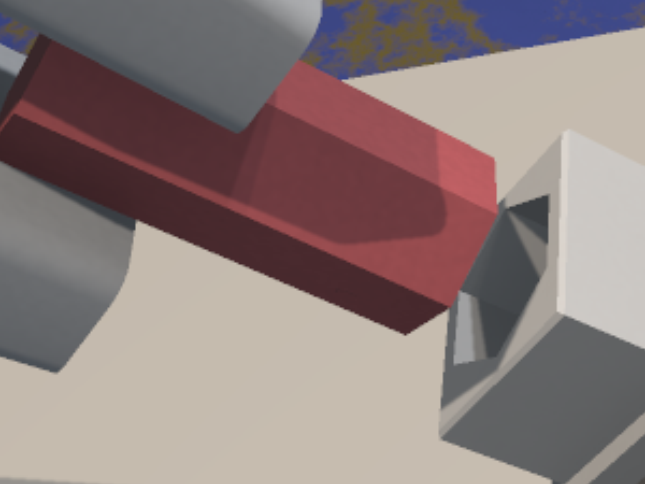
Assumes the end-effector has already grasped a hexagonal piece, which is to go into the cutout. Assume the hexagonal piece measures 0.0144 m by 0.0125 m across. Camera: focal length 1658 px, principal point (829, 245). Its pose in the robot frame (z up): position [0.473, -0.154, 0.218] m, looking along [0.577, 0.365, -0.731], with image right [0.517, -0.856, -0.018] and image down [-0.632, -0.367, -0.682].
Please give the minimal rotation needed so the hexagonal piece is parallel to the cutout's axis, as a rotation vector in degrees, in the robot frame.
[1, -1, 2]
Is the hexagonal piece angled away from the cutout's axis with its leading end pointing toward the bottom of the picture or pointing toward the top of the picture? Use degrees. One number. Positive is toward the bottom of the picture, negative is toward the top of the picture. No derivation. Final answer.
1
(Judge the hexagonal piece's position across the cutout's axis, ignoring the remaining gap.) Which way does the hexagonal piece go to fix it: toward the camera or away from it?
Away from the camera, 4.9 mm.
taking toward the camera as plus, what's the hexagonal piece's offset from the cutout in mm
+4.9 mm
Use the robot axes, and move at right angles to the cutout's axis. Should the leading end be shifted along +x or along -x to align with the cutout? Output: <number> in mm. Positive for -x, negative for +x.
-0.9
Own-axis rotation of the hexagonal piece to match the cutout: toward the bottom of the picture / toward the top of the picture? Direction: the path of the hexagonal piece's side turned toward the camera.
down
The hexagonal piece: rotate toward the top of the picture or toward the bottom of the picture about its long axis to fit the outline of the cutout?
down
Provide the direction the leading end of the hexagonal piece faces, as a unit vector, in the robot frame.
[0.42, -0.63, -0.65]
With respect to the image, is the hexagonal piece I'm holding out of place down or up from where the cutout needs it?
up
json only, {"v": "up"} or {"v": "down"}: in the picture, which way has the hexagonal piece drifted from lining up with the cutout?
{"v": "up"}
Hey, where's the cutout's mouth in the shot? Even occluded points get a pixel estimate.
(501, 279)
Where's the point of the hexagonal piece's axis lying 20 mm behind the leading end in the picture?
(186, 123)
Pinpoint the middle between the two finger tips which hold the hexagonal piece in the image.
(190, 124)
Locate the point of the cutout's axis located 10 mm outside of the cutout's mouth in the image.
(383, 229)
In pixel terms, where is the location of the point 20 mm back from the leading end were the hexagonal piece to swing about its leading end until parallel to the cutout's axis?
(184, 131)
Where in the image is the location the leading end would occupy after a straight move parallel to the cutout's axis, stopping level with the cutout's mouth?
(527, 279)
